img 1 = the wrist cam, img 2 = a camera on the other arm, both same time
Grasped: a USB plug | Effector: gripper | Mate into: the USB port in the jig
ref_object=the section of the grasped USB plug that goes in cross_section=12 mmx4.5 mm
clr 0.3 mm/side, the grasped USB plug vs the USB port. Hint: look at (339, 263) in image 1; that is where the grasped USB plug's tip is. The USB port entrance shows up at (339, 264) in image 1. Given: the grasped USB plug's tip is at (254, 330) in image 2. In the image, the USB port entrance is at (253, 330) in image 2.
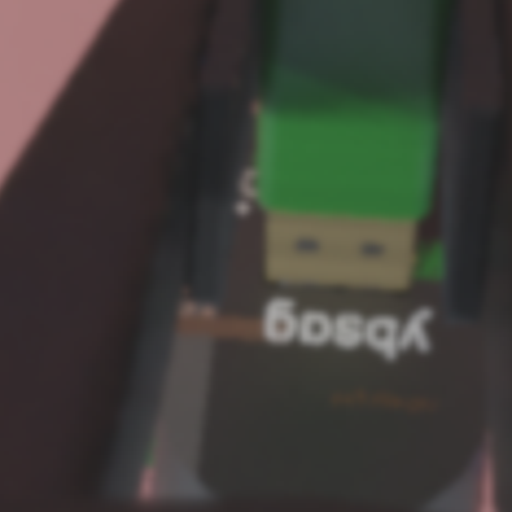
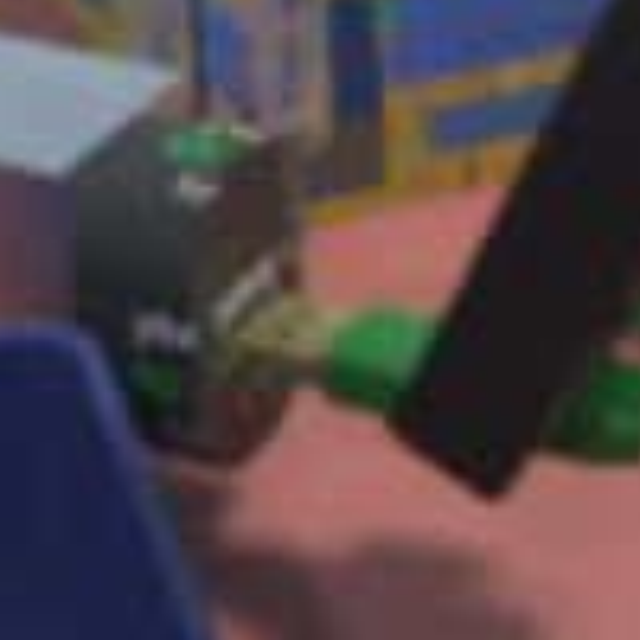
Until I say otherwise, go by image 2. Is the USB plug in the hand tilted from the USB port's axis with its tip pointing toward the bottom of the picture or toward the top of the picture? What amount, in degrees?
0°
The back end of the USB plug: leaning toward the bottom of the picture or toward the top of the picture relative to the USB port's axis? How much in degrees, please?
0°
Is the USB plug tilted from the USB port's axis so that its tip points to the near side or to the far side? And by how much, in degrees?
0°
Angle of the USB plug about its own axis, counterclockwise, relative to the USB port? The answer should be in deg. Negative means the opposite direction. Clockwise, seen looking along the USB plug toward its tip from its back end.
0
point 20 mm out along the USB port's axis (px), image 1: (350, 120)
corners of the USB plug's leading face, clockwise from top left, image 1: (270, 235), (411, 245), (408, 291), (265, 281)
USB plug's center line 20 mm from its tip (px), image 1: (349, 119)
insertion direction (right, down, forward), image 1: [-0.08, 0.73, 0.67]
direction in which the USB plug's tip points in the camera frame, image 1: [-0.07, 0.73, 0.68]
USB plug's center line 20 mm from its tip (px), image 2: (409, 366)
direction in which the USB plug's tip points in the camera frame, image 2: [-0.88, -0.17, 0.45]
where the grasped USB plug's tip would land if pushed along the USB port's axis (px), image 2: (253, 330)
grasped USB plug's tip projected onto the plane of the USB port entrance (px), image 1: (339, 264)
